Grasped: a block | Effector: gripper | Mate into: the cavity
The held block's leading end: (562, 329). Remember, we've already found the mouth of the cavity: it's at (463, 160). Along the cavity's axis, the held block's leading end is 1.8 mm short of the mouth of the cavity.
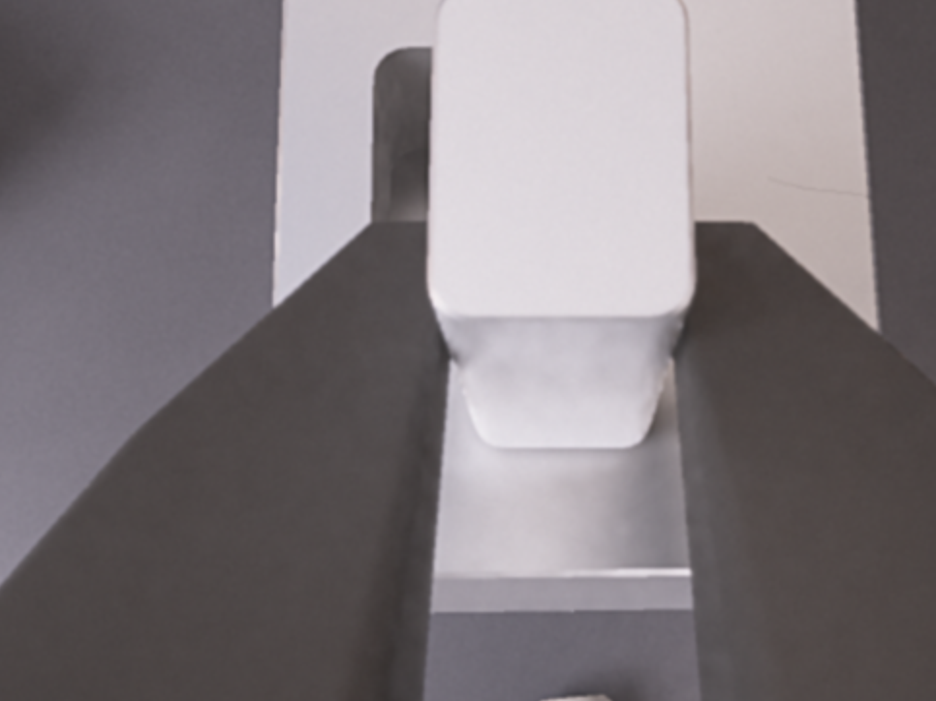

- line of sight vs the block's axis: 13 degrees
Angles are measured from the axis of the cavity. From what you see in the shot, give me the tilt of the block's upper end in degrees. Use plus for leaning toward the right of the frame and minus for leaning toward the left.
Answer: -2°
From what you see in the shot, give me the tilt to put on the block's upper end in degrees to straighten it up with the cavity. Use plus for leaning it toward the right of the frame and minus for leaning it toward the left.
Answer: 2°
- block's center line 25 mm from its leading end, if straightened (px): (573, 264)
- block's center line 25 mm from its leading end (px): (562, 271)
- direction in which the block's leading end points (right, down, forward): [0.00, 0.24, 0.97]
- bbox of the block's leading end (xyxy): [478, 218, 646, 444]
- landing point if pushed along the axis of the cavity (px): (561, 333)
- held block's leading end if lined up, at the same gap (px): (463, 155)
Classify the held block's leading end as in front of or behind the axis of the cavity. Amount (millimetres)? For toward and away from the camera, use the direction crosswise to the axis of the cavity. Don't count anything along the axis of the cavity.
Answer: in front, 19.8 mm
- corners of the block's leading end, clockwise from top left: (481, 218), (643, 218), (646, 444), (478, 444)
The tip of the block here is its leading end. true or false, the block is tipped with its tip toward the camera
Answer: false
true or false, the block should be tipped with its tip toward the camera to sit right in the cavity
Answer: true
